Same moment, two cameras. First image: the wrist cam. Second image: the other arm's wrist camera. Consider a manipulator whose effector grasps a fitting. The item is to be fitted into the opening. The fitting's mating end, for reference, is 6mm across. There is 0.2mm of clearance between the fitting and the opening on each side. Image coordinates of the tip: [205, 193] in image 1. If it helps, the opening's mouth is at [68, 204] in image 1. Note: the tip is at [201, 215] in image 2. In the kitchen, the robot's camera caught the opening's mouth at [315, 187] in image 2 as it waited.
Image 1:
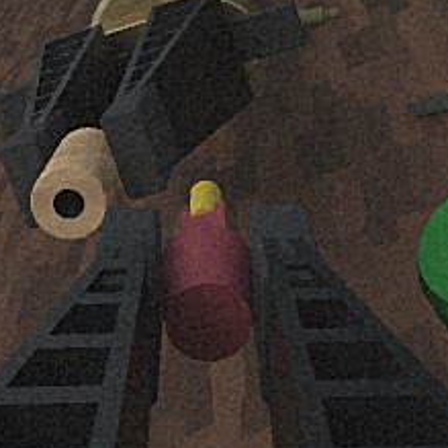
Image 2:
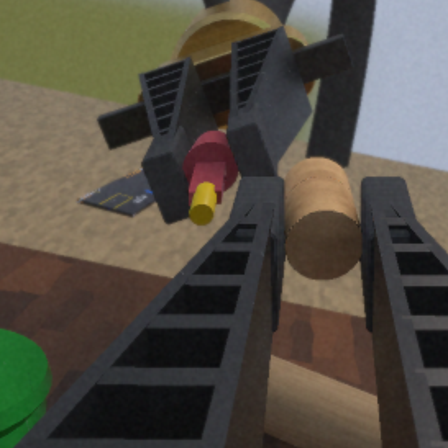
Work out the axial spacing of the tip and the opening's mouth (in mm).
0.5 mm

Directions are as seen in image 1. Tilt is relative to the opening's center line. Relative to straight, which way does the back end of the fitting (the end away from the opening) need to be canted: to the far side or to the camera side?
Camera side

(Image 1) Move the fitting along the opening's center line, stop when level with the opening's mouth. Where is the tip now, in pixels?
[205, 192]

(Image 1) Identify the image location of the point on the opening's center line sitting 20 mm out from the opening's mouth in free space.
[45, 252]

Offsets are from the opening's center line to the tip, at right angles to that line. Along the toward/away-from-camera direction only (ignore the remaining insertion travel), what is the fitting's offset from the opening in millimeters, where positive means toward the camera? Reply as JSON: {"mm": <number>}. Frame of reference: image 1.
{"mm": 10.2}

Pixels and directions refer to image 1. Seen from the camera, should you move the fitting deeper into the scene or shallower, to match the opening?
Deeper

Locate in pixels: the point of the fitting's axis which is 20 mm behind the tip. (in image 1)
[206, 246]

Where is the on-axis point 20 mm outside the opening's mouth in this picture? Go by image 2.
[310, 151]

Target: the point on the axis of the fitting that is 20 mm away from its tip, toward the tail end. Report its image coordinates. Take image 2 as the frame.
[208, 179]

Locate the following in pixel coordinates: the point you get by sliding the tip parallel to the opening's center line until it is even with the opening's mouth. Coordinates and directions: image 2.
[201, 216]

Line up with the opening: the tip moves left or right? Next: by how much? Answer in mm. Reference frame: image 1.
Left, 26.7 mm
